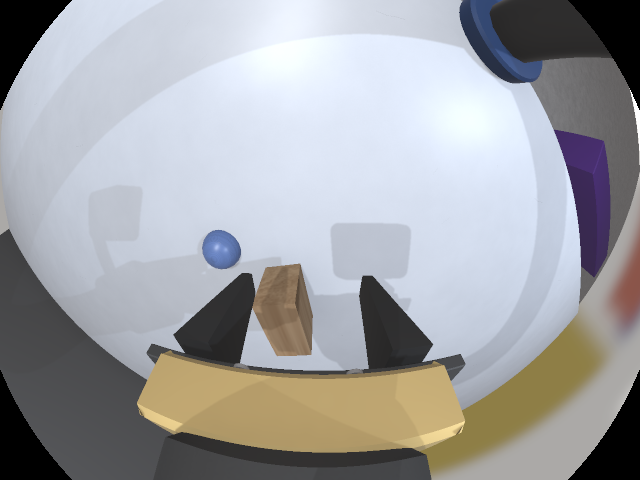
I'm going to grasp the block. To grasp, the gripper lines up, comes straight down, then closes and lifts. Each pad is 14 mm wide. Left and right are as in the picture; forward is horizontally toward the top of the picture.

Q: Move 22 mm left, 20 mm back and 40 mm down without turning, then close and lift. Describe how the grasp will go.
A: It's held firmly, and lifts cleanly.

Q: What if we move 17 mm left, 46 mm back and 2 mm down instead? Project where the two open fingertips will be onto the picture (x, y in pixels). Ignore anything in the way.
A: [244, 330] and [327, 335]

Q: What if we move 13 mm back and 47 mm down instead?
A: [272, 258] and [348, 260]
